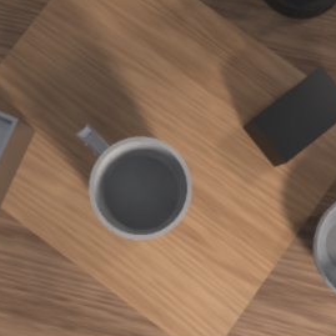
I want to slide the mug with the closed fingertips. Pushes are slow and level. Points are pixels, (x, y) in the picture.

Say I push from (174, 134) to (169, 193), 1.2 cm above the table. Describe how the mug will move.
It slides, and turns clockwise by about 35° (seen from above).
